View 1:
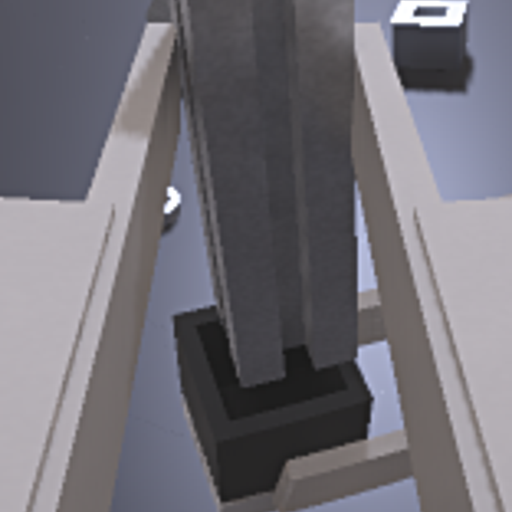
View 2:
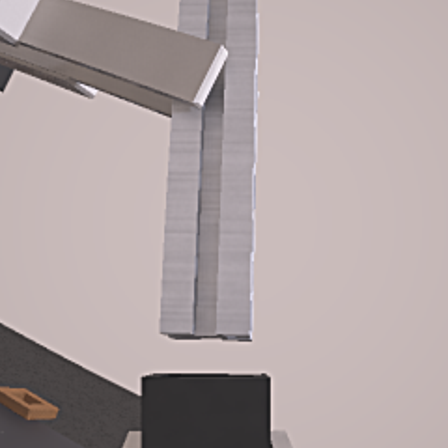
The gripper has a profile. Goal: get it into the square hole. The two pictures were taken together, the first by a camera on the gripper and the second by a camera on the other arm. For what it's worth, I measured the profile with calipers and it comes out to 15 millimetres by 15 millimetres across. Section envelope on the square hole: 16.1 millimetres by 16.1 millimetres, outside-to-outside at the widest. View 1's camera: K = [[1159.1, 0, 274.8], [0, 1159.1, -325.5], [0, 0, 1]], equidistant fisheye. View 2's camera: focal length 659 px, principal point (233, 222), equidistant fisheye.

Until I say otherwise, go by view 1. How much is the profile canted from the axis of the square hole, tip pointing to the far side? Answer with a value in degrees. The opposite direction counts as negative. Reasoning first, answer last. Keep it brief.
If it were straight, the profile would be seen about 32° from end-on
It's seen about 33° from end-on
Its tail end leans 33 - 32 = 1° to the far side, so its tip points to the near side
=> -1
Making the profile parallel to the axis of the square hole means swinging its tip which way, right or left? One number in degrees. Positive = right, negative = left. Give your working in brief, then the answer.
Tip at (284, 328)
50 mm back along its center line: (260, 63)
If it were straight, that would be at (288, 65)
The difference has a component of 28.2 px left
At about 9.99 px/mm, that's 28.2 / 9.99 = 2.8 mm
Its tail end leans asin(2.8 / 50) = 3° that way, so its tip points right
=> -3
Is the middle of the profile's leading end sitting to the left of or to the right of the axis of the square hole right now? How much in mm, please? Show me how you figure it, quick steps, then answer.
Tip at (284, 328), square hole at (270, 357)
Gap along the axis ≈ 6.8 mm
Pushed straight in, it lands at (283, 353)
Its miss has a component of 13.4 px right
Scale that way ≈ 7.53 px/mm
Offset = 13.4 / 7.53 = 1.8 mm
=> Right, 1.8 mm
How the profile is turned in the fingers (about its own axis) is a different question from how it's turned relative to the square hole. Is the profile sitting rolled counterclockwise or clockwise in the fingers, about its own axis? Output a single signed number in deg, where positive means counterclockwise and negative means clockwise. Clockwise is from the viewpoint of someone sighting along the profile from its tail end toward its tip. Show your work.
Across its tip, its midline runs from (227, 341) to (339, 313)
Square in the fingers, that would run from (226, 329) to (342, 325)
So it's rolled about 15° counterclockwise
=> +15
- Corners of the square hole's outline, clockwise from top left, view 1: (195, 325), (307, 297), (348, 388), (229, 421)
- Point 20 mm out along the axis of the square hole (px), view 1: (270, 276)
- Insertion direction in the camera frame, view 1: [0.00, 0.90, 0.43]
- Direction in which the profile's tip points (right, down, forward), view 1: [0.05, 0.90, 0.43]
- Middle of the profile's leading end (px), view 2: (208, 337)
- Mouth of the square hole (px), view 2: (208, 375)
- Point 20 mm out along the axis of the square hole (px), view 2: (209, 265)
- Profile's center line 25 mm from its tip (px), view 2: (213, 201)
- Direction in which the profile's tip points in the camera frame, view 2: [-0.03, 0.97, -0.25]
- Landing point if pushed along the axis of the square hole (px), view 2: (208, 375)
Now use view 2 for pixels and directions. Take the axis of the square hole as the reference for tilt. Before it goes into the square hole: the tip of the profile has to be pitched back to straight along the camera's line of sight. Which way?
Away from the lens
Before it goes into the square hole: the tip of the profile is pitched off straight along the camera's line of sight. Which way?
Toward the lens
